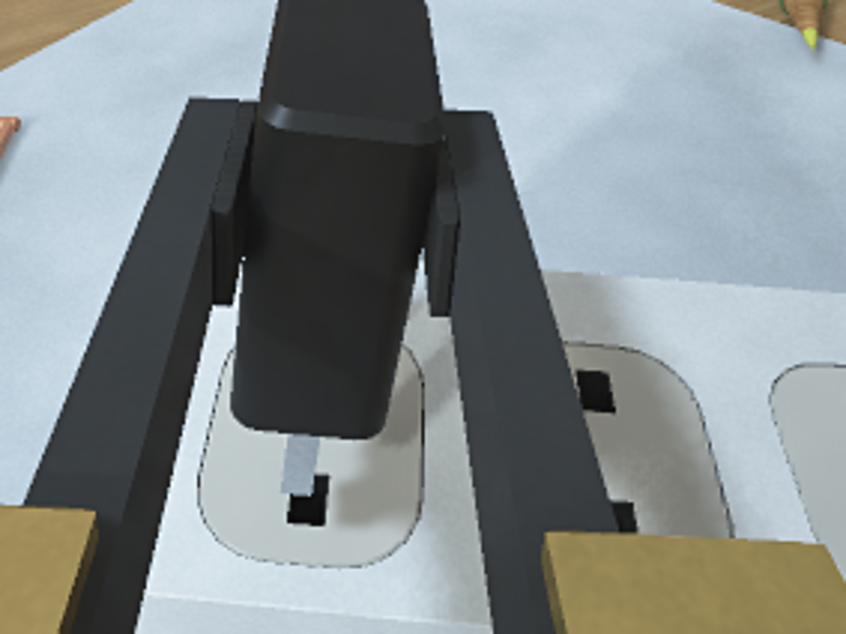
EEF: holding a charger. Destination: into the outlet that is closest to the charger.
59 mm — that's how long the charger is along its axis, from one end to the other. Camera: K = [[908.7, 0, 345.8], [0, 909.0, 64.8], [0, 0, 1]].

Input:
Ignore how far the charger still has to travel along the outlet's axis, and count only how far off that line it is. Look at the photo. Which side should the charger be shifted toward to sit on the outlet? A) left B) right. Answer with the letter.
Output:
B

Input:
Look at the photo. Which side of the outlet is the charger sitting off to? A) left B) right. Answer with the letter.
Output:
A

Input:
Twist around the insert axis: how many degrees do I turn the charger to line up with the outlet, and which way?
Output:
3°, clockwise

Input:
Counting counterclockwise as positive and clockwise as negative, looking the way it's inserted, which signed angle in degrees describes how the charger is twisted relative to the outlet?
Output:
3°

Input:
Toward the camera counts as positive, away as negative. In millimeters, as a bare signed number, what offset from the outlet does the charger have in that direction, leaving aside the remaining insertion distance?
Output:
3.4

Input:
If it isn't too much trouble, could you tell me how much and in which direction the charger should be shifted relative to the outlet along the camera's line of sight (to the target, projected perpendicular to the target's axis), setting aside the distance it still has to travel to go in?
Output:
3.4 mm away from the camera

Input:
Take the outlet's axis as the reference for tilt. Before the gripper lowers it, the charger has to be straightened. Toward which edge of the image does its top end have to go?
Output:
Left

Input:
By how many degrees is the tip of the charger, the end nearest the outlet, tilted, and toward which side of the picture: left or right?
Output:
6° to the left

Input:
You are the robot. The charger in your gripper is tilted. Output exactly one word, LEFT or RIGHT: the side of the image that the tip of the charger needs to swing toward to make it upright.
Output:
RIGHT

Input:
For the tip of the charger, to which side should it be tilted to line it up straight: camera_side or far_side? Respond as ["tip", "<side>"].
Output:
["tip", "far_side"]

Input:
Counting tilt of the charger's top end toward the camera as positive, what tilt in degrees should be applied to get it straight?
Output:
7°
